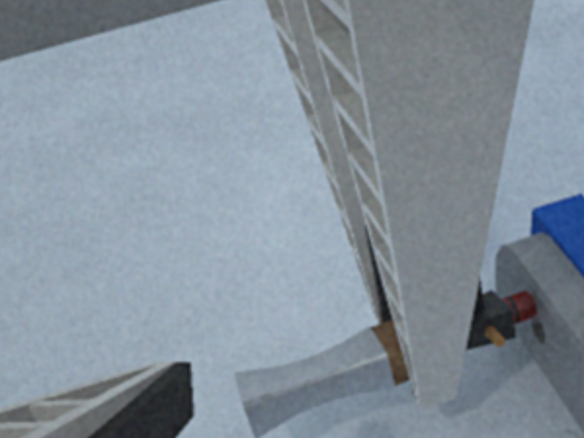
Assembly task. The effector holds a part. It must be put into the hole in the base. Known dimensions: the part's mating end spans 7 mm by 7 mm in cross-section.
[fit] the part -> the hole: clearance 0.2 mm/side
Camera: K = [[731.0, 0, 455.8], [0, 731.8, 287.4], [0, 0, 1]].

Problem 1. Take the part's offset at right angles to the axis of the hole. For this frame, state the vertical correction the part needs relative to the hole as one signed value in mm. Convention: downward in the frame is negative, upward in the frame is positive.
-7.1 mm
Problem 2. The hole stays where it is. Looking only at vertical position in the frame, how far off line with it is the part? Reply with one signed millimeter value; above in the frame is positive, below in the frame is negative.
+7.1 mm
